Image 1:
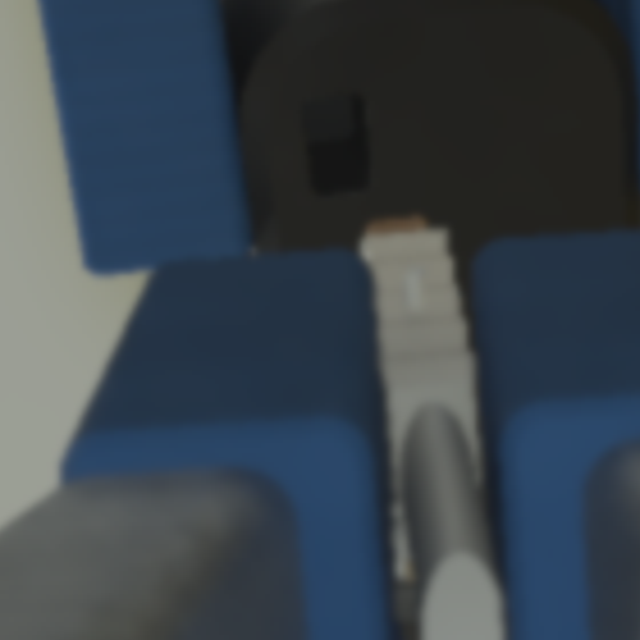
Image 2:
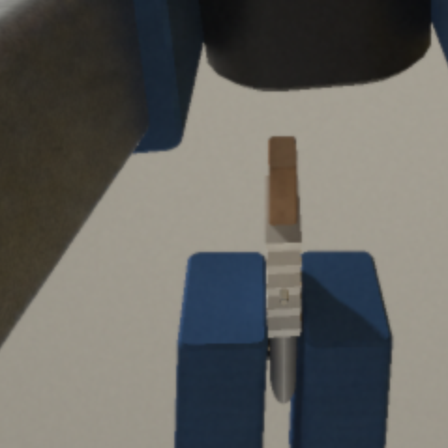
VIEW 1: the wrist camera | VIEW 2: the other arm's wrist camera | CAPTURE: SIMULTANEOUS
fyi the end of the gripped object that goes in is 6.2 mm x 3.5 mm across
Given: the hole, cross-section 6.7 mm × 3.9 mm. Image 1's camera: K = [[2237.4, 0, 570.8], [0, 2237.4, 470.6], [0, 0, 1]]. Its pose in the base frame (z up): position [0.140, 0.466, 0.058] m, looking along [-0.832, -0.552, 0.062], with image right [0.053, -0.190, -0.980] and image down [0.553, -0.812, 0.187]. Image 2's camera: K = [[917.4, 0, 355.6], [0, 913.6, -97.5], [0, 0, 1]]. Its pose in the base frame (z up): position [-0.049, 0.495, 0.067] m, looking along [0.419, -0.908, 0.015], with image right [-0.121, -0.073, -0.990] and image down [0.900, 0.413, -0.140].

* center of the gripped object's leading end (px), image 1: (399, 266)
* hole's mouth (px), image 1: (338, 146)
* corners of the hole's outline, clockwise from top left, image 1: (301, 101), (363, 93), (373, 191), (312, 199)
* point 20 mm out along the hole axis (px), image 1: (385, 288)
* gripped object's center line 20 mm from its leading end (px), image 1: (429, 440)
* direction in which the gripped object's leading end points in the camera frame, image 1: [-0.14, -0.51, 0.85]
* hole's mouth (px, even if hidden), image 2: (259, 52)
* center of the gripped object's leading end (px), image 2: (282, 151)
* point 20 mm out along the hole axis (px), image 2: (273, 188)
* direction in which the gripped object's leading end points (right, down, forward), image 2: [0.03, -0.92, -0.39]
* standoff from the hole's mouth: 15.3 mm
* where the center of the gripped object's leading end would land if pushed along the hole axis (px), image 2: (271, 45)
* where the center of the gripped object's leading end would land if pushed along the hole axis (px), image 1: (362, 160)
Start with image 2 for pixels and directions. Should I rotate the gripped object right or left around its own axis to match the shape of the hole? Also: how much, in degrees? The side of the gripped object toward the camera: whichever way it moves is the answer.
1.0° left
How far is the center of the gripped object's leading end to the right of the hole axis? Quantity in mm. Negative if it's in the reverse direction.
1.5
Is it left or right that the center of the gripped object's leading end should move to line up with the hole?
left
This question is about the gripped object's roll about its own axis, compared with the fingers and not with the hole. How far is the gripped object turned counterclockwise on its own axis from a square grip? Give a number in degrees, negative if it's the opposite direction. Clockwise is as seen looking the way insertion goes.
0.1
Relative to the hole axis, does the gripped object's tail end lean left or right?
left
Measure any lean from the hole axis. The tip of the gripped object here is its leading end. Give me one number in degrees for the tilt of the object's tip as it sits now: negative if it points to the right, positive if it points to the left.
-4.5°
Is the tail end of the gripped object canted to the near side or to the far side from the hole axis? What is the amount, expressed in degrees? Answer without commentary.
0.6° to the near side
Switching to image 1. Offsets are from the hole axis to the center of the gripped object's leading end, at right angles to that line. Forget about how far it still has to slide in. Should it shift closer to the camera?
Yes
